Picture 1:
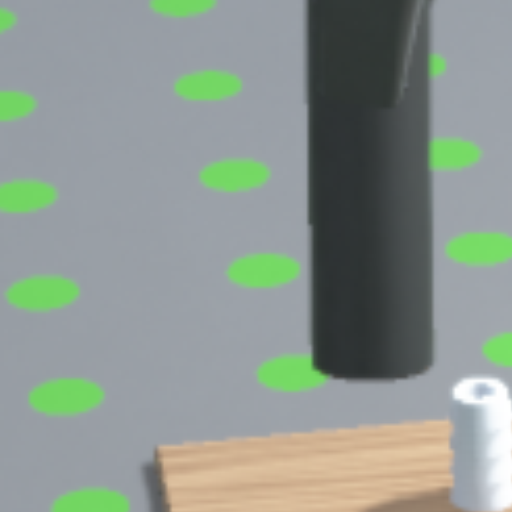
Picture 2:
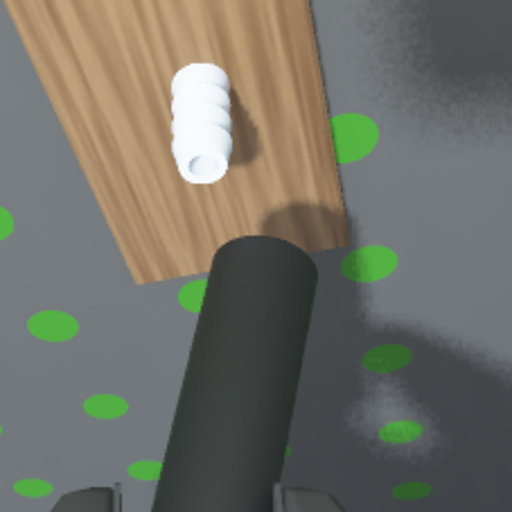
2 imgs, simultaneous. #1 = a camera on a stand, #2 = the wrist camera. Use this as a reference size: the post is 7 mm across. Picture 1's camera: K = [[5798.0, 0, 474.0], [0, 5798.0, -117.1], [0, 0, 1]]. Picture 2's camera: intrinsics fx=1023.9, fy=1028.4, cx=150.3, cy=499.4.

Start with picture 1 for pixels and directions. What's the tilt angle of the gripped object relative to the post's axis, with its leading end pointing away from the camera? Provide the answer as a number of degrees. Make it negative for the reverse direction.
-12.5
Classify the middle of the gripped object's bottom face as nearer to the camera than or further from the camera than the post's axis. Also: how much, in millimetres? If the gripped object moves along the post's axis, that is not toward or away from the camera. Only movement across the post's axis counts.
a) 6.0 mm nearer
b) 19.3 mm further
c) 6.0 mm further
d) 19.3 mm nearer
a
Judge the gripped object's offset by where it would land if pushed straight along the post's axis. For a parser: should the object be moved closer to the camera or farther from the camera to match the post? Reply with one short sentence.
It should be moved farther from the camera.
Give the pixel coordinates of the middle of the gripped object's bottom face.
[372, 365]
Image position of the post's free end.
[480, 390]
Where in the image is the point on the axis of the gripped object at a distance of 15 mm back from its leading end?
[370, 225]
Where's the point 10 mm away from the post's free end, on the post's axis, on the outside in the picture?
[477, 306]
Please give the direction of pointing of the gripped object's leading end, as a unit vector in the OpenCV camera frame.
[0.01, 0.98, 0.19]
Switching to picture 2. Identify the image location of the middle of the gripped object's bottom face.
[264, 270]
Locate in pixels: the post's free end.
[203, 166]
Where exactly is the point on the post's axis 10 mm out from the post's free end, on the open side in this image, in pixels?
[205, 234]
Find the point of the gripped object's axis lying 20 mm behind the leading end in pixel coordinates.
[234, 411]
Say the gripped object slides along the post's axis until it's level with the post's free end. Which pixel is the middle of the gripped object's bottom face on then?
[262, 227]
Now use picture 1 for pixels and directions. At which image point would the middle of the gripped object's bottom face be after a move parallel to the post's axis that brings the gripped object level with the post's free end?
[375, 422]
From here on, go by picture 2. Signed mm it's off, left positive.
-6.6 mm
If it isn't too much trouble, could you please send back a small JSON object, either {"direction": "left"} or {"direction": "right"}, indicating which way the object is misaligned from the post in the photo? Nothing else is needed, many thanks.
{"direction": "right"}
